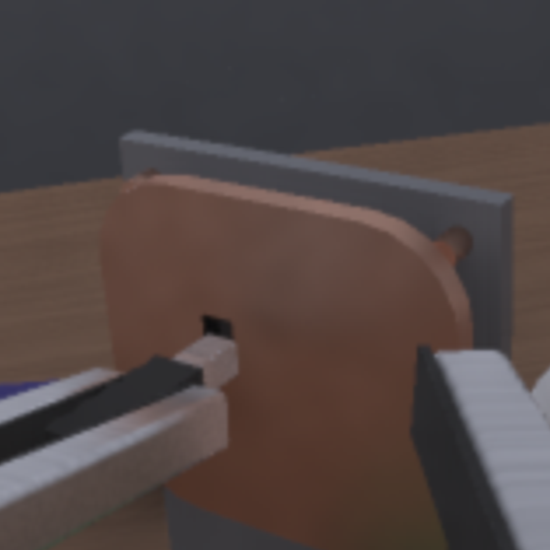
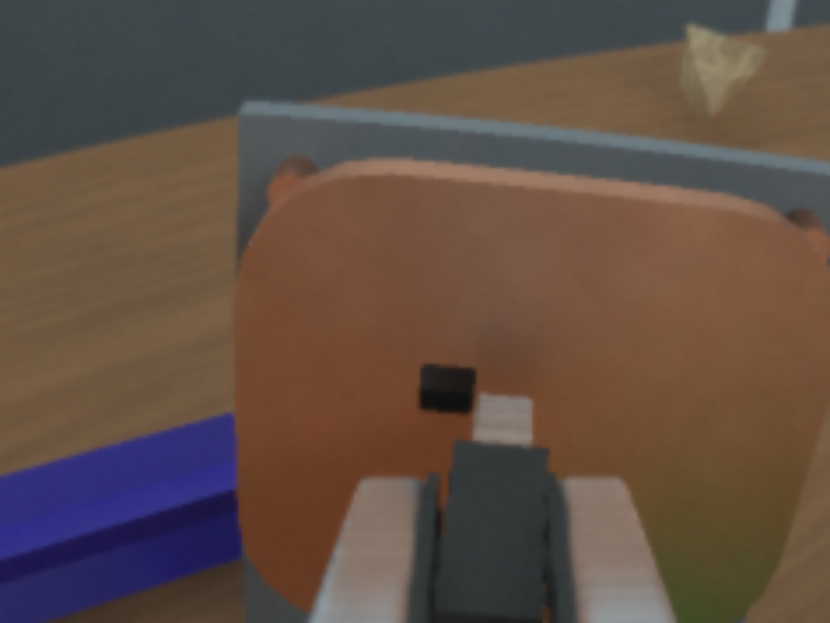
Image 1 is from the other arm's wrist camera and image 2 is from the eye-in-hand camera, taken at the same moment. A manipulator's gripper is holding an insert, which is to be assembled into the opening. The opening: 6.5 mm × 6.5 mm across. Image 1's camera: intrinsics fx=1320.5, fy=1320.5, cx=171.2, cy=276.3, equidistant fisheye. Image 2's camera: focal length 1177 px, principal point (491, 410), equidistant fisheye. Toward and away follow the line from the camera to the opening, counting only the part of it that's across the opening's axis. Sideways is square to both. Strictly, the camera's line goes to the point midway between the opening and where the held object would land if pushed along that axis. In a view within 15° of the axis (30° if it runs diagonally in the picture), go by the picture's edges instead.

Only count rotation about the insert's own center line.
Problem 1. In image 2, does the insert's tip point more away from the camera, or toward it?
Away
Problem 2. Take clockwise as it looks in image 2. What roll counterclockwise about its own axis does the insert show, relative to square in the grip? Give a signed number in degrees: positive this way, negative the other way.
-4
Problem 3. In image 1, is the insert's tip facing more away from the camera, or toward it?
Away
